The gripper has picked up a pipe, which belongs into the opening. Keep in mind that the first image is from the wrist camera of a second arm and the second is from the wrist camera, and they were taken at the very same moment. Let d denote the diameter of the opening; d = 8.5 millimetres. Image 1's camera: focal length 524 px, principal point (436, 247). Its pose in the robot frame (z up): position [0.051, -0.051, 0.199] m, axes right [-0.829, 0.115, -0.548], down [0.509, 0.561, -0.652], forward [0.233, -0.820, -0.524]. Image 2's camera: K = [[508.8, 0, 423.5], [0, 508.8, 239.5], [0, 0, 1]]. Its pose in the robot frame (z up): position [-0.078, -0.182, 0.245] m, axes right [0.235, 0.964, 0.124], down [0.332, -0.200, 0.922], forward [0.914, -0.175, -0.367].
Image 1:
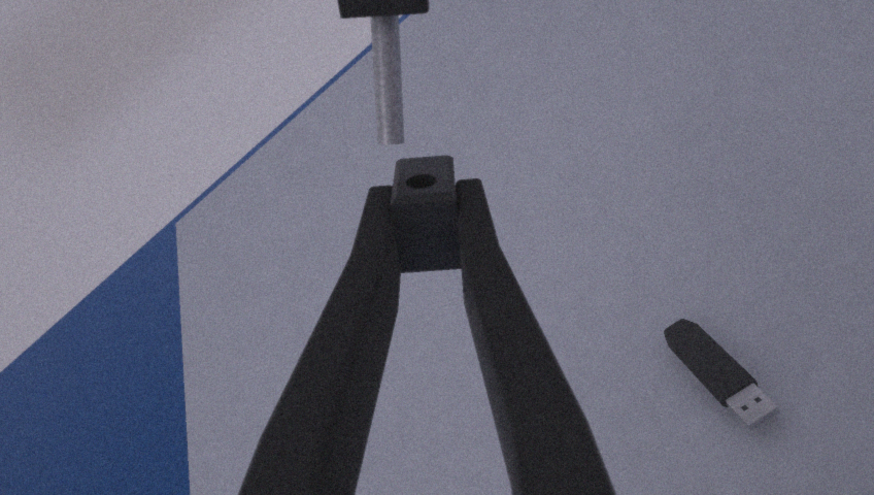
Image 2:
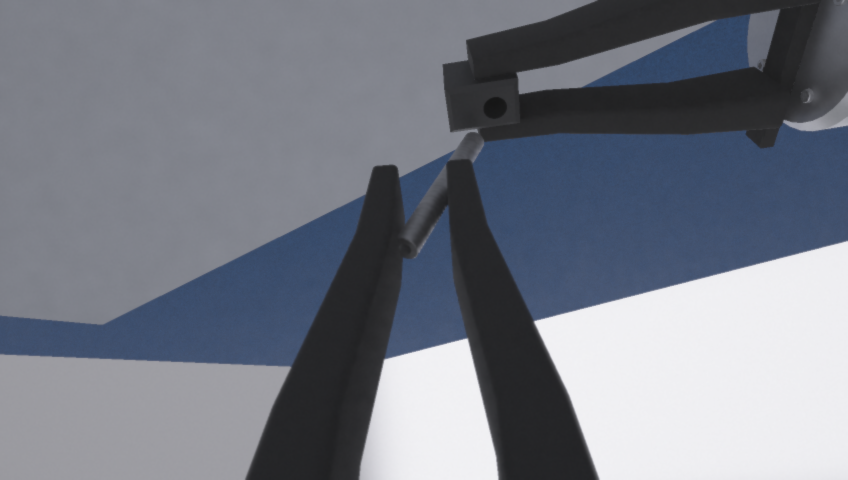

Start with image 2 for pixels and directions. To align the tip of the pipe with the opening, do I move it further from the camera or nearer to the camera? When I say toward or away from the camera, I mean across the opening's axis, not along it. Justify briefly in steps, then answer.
Image 2: tip at (473, 141), opening at (495, 108)
Image 1: tip at (391, 143), opening at (421, 181)
Let g be the gap along the axis, d the offset away from image 2's camera, and s the offset to the right in image 2
s ≈ -9.5 mm
In image 2 it looks 9.3 mm out along the axis: 0.45 g + 0.89 d + 0.05 s = 9.3
In image 1 it looks 11.2 mm out along the axis: 0.89 g - 0.46 s = 11.2
Solving: g = 7.7 mm, d = 7.1 mm
=> Nearer
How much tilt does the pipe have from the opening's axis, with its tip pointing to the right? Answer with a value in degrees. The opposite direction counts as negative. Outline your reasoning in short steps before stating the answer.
Tip at (473, 141)
50 mm back along its center line: (421, 223)
If it were straight, that would be at (486, 230)
The difference has a component of 63.1 px to the left
At about 3.49 px/mm, that's 63.1 / 3.49 = 18.1 mm
Its tail end leans asin(18.1 / 50) = 21° that way, so its tip points to the right
=> 21
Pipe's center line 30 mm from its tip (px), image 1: (385, 29)
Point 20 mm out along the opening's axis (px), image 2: (501, 135)
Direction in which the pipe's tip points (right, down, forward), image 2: [0.37, -0.61, 0.70]
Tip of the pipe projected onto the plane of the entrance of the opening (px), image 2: (472, 130)
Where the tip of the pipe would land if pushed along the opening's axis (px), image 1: (394, 168)
